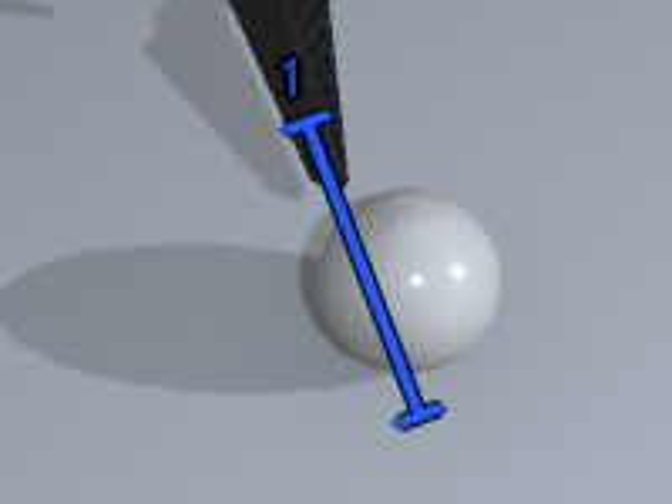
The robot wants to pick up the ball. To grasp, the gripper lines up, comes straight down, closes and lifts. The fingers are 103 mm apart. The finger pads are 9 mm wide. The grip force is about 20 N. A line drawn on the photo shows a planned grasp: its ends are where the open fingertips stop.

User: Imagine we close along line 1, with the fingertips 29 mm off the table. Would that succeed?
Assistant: Yes.
